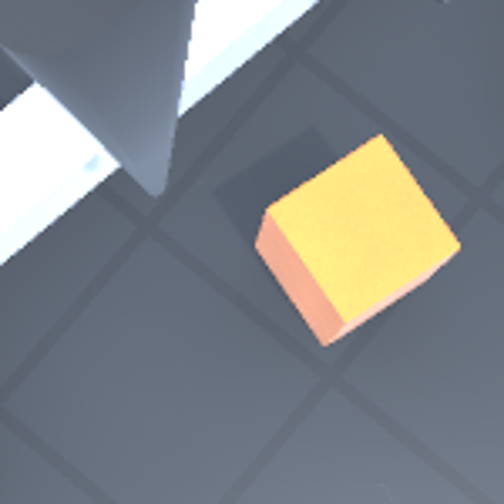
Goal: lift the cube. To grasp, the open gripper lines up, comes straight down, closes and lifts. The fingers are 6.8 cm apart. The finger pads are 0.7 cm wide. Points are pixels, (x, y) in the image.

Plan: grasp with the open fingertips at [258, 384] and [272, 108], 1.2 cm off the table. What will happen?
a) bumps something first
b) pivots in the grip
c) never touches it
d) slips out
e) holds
d
